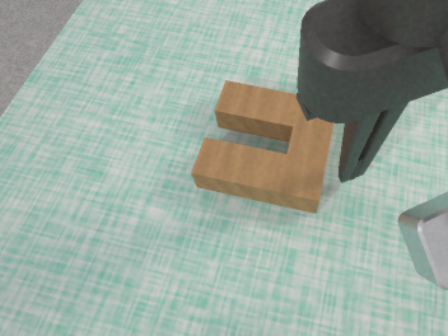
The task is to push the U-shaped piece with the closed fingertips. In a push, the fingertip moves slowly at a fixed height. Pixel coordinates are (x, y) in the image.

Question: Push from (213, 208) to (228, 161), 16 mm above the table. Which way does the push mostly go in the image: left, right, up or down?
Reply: up

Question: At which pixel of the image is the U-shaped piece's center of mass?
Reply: (273, 144)

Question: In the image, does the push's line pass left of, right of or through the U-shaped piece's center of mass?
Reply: Left of it

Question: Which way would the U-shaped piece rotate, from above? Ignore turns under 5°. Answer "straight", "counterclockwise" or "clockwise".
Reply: clockwise
